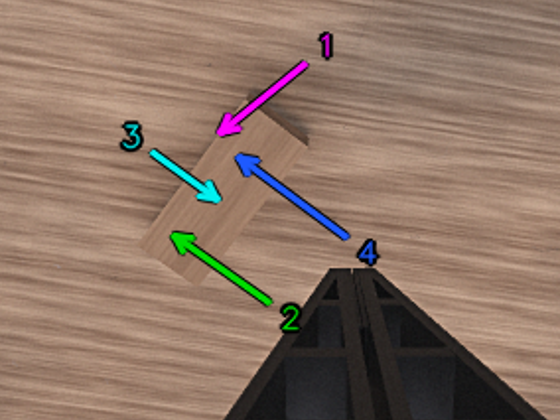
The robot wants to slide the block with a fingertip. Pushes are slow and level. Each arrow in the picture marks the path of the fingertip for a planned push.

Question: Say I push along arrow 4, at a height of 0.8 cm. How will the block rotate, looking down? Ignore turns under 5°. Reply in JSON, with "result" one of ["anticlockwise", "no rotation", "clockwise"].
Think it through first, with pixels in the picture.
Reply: The push goes from [345, 236] to [239, 157].
In the picture, it goes mostly left.
The center of mass is at [223, 190].
The push's line passes above the center of mass.
Pushing left, above the center of mass, turns it counterclockwise.
Answer: {"result": "anticlockwise"}
